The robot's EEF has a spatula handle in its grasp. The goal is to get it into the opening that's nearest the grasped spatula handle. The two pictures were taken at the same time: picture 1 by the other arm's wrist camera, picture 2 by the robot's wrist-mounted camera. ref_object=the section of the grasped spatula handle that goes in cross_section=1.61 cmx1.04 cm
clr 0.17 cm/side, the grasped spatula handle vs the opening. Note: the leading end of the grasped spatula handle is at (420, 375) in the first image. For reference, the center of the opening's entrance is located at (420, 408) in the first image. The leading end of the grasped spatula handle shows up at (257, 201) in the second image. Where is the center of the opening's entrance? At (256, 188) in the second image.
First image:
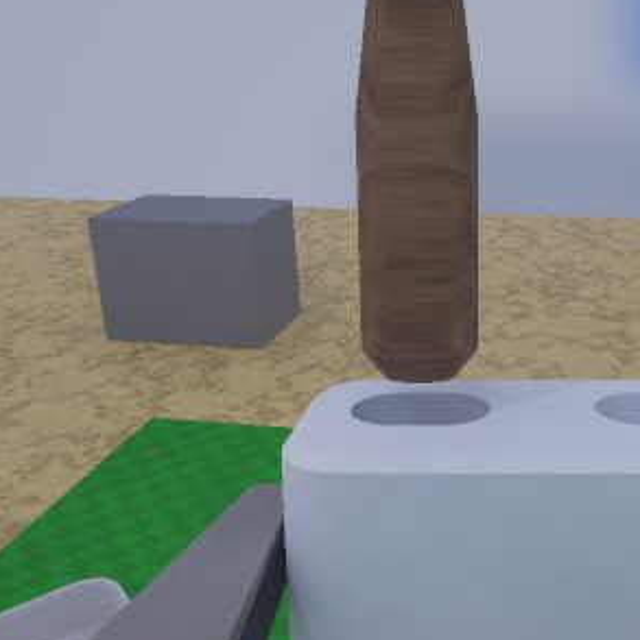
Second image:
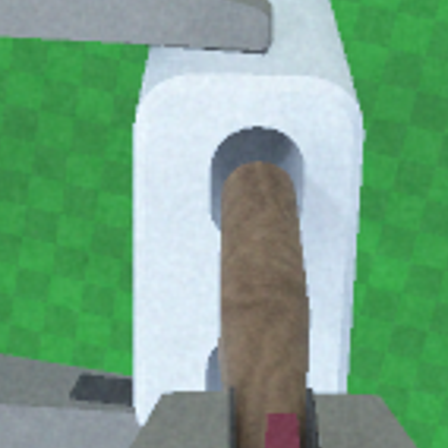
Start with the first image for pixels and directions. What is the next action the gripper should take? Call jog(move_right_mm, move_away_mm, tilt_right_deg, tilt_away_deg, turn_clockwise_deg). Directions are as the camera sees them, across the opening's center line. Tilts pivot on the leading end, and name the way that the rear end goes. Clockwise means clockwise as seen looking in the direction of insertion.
jog(0.0, 0.0, 0, 0, 0)

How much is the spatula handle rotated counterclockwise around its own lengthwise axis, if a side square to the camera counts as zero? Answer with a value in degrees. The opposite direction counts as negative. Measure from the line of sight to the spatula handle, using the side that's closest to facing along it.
-5
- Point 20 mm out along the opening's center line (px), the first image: (418, 267)
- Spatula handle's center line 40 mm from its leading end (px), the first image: (416, 80)
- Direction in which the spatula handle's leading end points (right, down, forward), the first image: [0.00, 0.99, 0.17]
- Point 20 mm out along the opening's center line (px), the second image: (260, 252)
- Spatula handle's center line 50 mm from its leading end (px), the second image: (267, 409)
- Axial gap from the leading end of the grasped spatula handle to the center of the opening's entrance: 4.7 mm
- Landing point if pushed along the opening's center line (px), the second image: (256, 188)
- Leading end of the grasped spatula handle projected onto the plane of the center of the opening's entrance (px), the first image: (420, 408)
